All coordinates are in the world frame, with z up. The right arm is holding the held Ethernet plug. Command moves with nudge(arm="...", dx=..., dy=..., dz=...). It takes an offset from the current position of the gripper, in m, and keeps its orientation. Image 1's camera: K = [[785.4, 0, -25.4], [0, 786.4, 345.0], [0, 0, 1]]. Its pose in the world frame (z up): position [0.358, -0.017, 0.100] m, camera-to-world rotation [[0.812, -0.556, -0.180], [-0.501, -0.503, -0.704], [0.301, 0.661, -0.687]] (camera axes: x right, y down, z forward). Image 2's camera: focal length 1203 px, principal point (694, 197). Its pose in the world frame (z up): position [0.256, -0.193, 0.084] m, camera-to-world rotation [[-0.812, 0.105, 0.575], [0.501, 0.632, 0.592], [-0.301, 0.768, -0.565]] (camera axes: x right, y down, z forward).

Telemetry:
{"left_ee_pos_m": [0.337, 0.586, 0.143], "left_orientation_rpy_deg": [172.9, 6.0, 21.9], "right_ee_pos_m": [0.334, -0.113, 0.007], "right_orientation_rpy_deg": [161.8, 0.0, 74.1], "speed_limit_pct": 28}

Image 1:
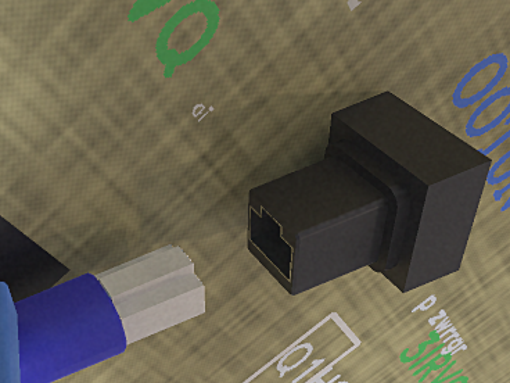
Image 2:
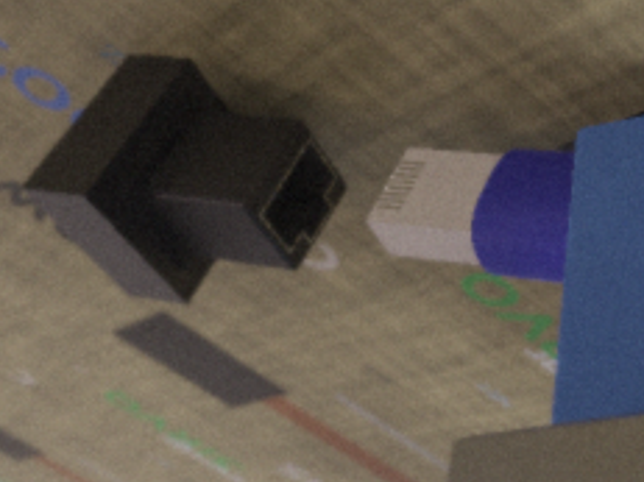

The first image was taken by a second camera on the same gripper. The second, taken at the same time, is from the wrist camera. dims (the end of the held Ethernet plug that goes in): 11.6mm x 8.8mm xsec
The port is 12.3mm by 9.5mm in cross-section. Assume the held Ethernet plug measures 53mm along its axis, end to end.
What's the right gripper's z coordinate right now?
0.007
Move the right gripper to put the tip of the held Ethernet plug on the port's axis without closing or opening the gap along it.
nudge(arm="right", dx=0.000, dy=0.001, dz=0.000)
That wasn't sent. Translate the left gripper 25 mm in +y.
nudge(arm="left", dx=0.000, dy=0.025, dz=0.000)
